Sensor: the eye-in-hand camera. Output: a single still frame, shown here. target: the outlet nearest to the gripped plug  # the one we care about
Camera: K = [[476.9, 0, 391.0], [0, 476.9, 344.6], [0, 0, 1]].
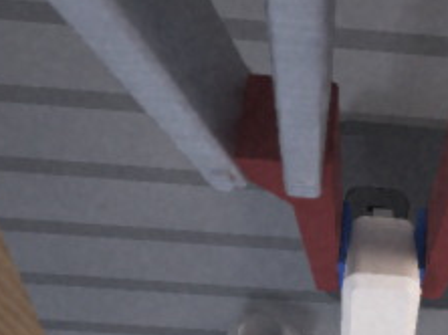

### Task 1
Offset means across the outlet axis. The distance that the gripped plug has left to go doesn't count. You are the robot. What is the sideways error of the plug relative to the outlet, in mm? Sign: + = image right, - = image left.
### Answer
+2 mm
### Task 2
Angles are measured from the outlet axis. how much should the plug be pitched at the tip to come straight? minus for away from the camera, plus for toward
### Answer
-1.9°
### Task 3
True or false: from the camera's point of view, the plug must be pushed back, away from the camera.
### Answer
True
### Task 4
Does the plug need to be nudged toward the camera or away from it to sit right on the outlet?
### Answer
Away from it
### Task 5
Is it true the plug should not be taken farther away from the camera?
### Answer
No
